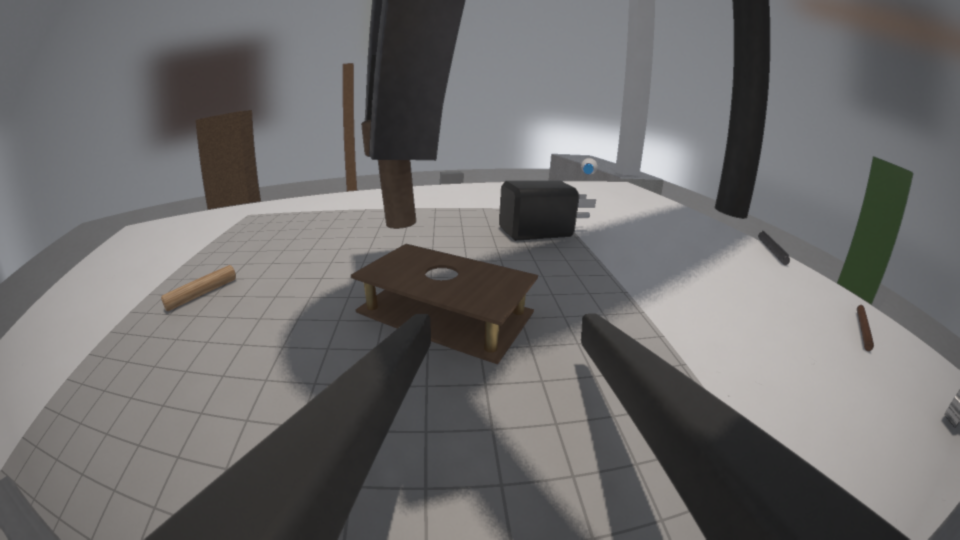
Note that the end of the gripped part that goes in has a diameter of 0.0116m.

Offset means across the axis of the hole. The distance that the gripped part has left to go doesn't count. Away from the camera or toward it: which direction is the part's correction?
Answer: Away from the camera.
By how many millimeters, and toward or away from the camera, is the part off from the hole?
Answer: 5.6 mm toward the camera.
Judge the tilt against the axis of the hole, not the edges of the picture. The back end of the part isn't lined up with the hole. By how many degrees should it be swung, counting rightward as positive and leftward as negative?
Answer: +4°
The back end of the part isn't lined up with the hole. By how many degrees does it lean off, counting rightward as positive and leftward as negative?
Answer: -4°
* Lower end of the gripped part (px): [401, 222]
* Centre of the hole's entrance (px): [441, 272]
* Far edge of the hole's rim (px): [440, 265]
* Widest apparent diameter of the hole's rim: 34 px
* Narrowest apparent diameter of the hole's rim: 15 px
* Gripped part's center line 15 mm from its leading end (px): [396, 184]
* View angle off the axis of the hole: 63°
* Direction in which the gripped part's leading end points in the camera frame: [0.03, 0.88, 0.48]
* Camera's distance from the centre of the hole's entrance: 15.2 cm
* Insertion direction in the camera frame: [-0.04, 0.89, 0.44]
